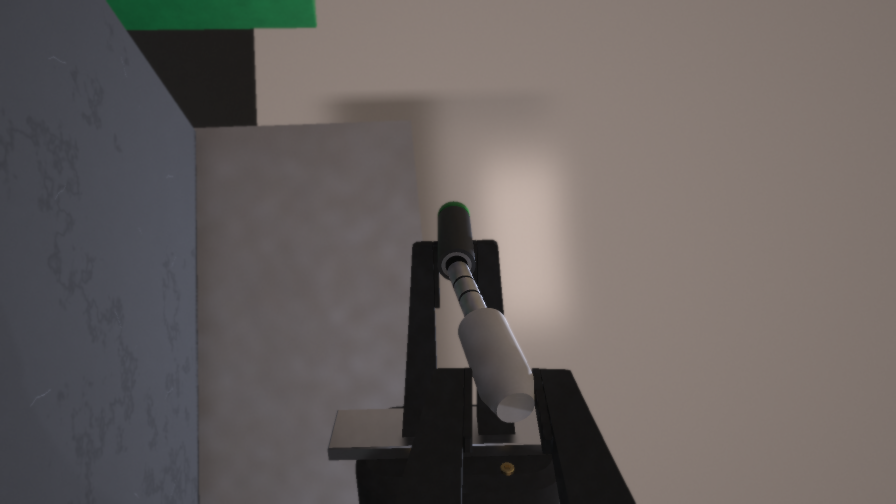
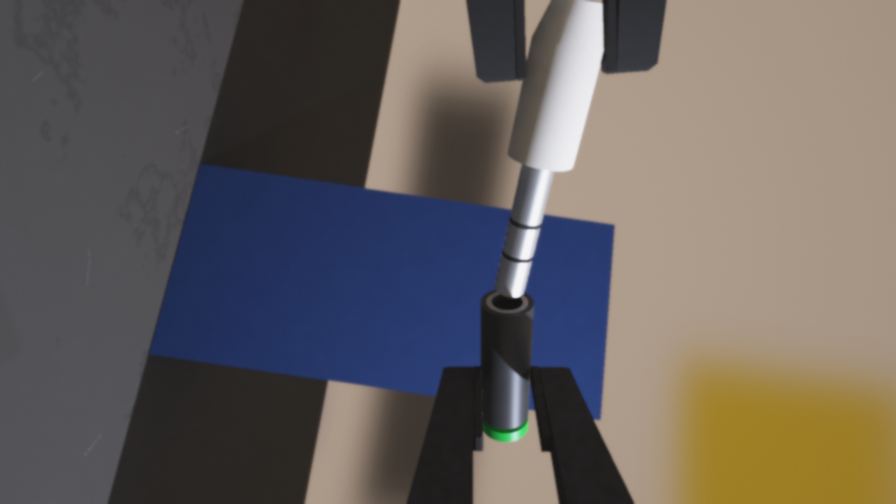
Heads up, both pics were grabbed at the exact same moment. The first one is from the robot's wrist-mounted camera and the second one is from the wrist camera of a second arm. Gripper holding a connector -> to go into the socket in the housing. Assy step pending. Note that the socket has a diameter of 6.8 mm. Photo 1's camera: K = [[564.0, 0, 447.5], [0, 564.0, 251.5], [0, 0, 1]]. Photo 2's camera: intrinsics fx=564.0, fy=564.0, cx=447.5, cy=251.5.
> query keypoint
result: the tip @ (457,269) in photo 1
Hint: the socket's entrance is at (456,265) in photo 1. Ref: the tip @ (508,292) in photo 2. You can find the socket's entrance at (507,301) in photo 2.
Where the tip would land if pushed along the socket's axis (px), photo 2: (508,301)
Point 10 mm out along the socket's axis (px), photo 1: (457,282)
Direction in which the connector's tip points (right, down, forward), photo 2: [-0.15, 0.88, 0.46]
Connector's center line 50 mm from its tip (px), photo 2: (566,48)
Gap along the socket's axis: 2.3 mm
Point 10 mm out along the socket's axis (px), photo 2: (508,260)
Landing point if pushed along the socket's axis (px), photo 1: (457,265)
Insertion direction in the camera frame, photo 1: [-0.02, -0.48, 0.88]
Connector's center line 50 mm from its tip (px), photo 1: (504,382)
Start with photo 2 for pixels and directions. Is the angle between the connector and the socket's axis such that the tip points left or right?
Left
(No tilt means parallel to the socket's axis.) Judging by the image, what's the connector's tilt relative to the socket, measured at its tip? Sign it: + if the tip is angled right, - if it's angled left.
-10°
